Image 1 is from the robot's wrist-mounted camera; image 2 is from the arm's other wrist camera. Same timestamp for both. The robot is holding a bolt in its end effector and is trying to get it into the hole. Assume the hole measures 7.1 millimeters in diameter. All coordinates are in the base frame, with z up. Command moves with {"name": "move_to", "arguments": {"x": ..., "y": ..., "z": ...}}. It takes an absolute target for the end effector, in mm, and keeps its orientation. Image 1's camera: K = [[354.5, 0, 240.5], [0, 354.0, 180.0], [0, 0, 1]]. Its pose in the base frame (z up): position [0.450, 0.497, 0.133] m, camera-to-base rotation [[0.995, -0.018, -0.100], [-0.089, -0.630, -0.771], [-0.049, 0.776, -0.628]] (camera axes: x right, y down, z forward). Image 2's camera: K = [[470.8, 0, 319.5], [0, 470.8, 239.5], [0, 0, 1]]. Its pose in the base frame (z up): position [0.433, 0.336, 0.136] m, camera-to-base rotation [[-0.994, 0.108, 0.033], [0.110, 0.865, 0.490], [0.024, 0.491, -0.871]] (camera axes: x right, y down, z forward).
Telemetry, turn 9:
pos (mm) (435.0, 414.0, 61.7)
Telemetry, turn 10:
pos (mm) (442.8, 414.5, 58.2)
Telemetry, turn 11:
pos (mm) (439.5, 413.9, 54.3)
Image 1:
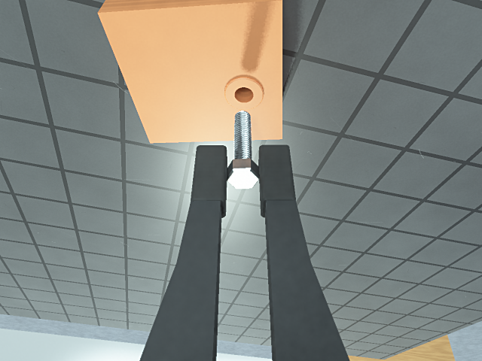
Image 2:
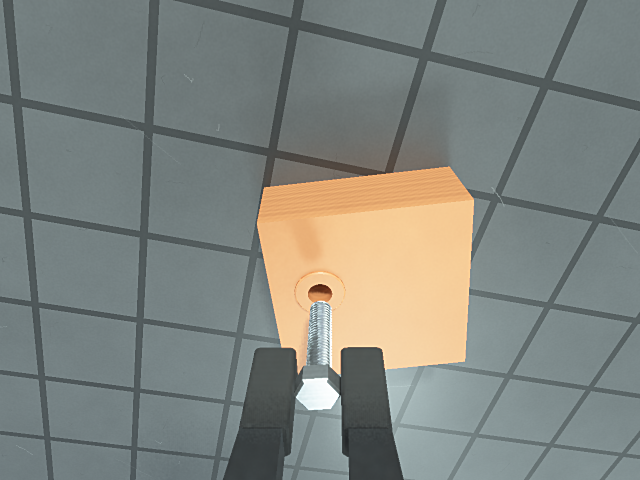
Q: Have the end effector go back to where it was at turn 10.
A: {"name": "move_to", "arguments": {"x": 442.8, "y": 414.5, "z": 58.2}}

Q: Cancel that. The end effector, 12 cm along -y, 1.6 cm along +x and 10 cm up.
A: {"name": "move_to", "arguments": {"x": 455.5, "y": 293.9, "z": 154.3}}

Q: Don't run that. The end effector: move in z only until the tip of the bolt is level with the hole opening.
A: {"name": "move_to", "arguments": {"x": 439.5, "y": 413.9, "z": 44.7}}
